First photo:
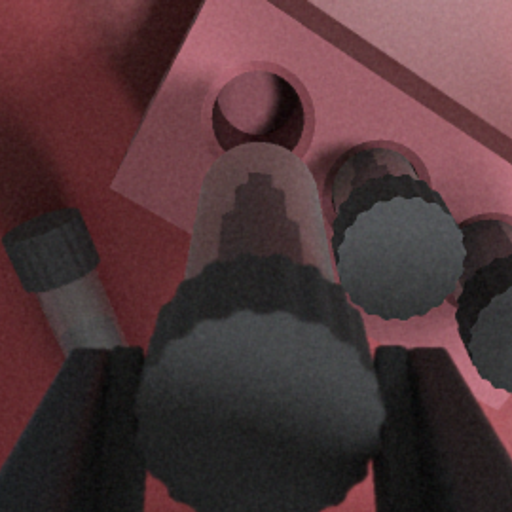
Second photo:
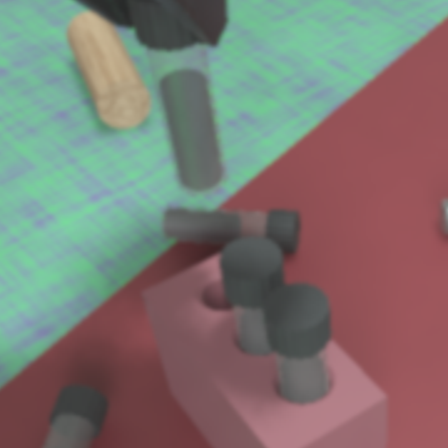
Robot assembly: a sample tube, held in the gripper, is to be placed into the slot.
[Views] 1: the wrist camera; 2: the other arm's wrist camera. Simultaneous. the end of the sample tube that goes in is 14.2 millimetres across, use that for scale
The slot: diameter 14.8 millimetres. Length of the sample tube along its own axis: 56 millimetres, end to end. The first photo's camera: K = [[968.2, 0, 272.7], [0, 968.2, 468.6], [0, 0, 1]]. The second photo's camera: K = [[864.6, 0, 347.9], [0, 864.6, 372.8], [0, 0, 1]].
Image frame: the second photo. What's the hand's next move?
It's lined up and straight, so push it straight in.
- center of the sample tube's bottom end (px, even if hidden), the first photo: (258, 201)
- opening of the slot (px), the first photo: (258, 122)
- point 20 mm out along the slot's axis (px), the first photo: (258, 153)
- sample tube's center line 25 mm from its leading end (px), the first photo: (259, 274)
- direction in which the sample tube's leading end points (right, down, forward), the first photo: [-0.01, -0.52, 0.85]
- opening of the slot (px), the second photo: (223, 290)
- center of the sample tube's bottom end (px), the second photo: (202, 181)
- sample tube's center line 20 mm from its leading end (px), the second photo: (190, 119)
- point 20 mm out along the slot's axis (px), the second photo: (214, 243)
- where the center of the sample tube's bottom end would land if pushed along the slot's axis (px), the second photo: (223, 290)
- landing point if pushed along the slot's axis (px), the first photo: (258, 122)
